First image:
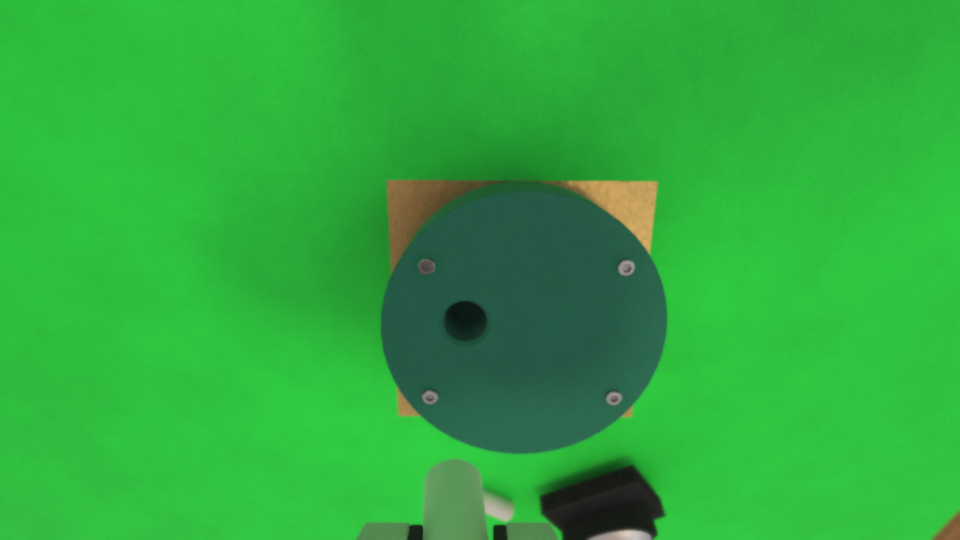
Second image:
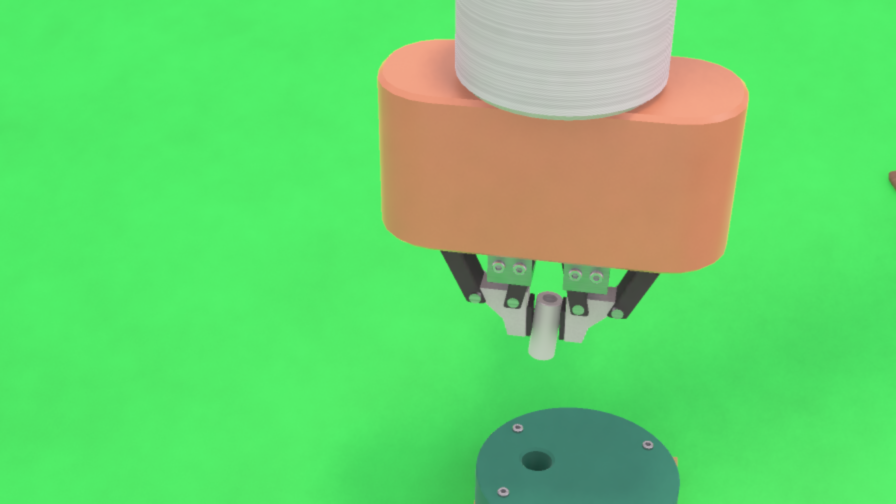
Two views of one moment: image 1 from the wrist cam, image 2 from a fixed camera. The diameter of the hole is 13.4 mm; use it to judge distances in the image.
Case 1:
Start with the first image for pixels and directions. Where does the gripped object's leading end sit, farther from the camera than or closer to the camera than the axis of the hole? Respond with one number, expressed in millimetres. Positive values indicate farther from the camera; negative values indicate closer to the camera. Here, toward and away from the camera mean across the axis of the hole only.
6
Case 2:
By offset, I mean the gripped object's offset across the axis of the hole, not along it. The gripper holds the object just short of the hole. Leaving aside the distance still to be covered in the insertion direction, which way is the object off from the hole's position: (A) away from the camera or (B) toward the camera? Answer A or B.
A
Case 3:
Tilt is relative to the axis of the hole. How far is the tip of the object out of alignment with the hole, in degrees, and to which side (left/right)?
4.6 degrees, left
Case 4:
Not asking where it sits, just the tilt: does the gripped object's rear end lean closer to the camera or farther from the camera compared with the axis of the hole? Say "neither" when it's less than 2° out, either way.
neither
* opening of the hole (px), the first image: (464, 322)
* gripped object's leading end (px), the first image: (453, 483)
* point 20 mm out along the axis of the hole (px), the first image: (462, 352)
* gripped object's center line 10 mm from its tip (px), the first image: (454, 526)
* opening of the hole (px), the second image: (537, 458)
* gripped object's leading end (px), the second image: (541, 352)
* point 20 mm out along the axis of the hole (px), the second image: (539, 422)
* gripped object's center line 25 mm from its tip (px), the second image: (549, 301)
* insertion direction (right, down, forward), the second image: [-0.01, 0.86, 0.51]
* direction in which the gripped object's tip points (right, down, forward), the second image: [-0.09, 0.84, 0.53]
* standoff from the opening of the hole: 61 mm
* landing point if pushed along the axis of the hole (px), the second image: (534, 467)
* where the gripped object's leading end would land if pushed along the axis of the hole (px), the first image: (463, 341)
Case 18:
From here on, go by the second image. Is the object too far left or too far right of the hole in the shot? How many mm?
Left, 1 mm
